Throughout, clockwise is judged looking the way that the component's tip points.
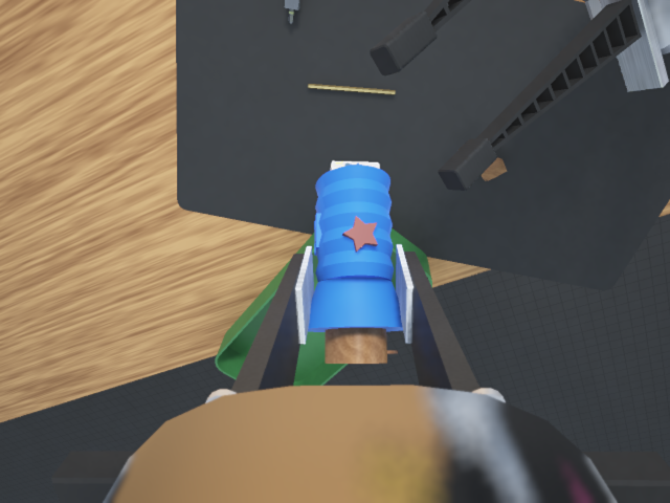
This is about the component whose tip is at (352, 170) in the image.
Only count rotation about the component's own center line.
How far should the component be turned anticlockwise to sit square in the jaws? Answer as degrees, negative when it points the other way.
8
